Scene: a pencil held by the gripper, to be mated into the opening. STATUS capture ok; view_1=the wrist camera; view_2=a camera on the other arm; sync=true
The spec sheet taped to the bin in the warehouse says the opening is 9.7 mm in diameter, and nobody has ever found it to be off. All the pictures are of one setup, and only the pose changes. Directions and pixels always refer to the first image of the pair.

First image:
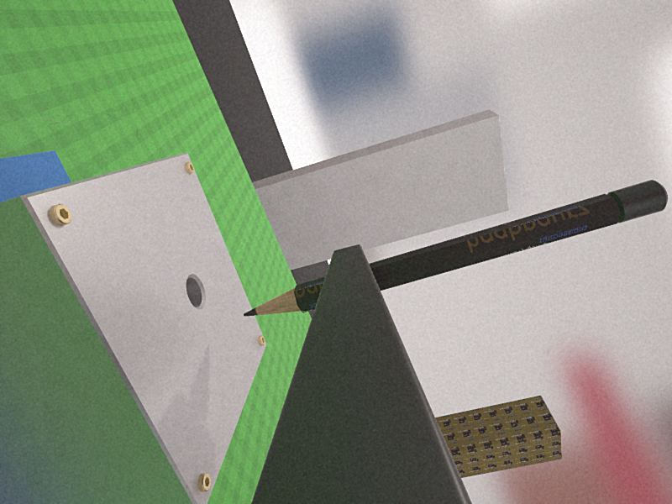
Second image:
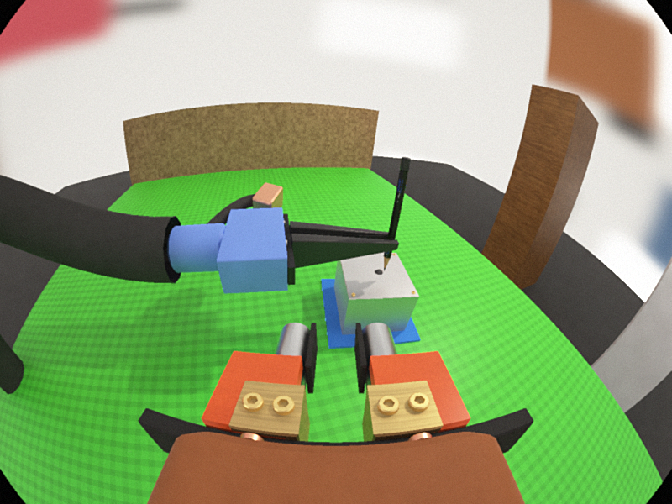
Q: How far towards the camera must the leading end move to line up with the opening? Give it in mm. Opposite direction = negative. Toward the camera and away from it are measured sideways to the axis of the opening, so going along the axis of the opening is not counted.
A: +5

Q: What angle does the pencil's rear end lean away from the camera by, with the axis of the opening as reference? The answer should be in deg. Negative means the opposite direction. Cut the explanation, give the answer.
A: -1

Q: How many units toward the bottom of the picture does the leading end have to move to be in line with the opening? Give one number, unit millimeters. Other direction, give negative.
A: -11
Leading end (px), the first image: [244, 315]
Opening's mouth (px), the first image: [196, 291]

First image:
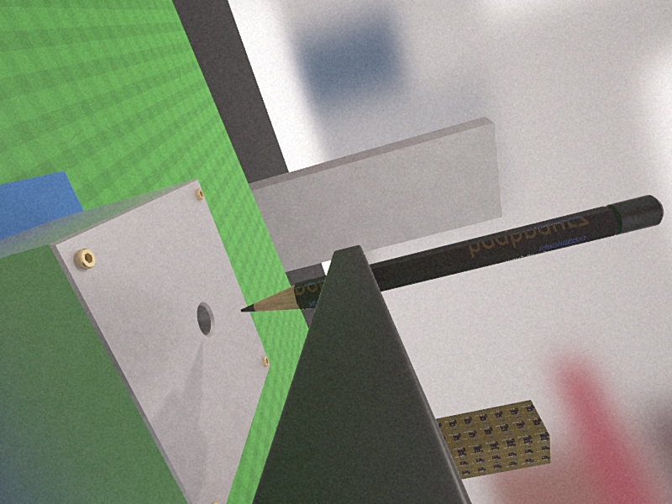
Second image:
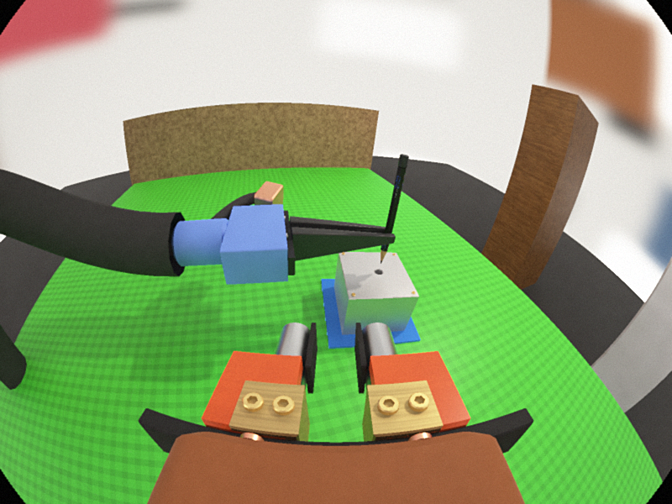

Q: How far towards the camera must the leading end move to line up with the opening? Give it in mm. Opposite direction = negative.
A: 0

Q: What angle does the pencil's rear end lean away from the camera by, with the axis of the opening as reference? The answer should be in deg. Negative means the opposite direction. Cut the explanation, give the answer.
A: 0

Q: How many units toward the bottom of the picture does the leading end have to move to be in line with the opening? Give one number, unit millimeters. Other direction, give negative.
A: 0
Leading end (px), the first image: [241, 310]
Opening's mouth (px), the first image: [206, 319]
